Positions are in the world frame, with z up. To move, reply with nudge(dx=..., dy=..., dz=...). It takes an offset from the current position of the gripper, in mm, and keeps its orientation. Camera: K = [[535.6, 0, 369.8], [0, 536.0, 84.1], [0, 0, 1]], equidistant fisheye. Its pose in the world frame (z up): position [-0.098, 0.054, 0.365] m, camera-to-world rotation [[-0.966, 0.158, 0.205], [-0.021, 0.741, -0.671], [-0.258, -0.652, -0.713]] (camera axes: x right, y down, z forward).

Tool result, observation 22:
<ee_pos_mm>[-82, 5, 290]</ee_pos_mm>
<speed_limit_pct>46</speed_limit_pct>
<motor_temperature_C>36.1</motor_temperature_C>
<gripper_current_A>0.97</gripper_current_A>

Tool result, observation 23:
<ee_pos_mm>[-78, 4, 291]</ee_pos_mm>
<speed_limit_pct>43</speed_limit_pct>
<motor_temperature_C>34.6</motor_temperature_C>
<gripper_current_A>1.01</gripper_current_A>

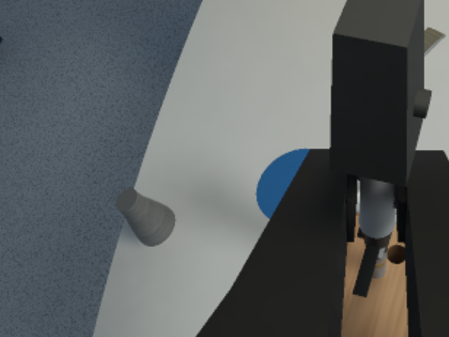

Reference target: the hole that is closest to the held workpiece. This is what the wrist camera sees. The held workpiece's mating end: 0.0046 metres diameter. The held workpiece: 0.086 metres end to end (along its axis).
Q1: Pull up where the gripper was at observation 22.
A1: [-82, 5, 290]
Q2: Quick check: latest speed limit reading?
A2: 43%
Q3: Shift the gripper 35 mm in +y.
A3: nudge(dx=0, dy=35, dz=0)
